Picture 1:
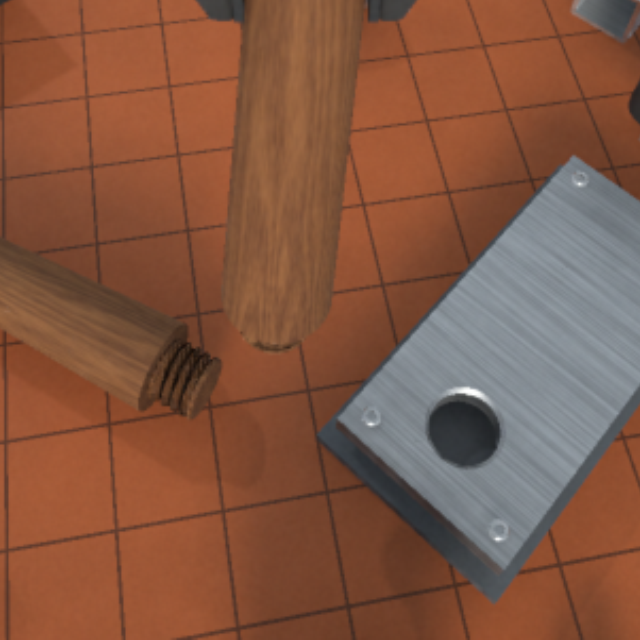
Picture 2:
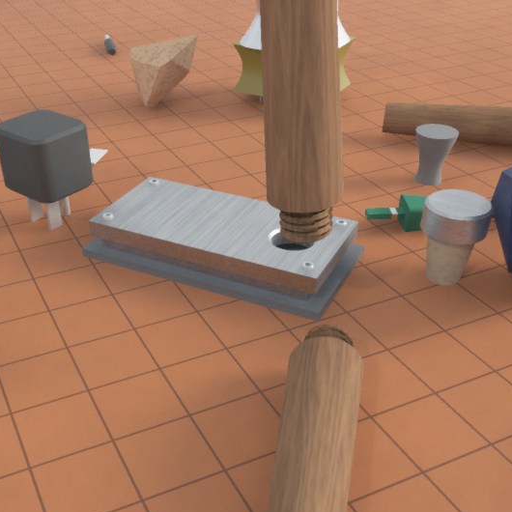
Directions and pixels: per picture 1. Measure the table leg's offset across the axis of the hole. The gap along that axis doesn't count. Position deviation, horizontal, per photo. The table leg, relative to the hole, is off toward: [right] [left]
Left
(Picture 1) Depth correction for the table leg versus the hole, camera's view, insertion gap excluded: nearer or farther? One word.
nearer
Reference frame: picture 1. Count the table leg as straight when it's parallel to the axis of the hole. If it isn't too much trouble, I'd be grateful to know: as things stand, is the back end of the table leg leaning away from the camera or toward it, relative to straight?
Away
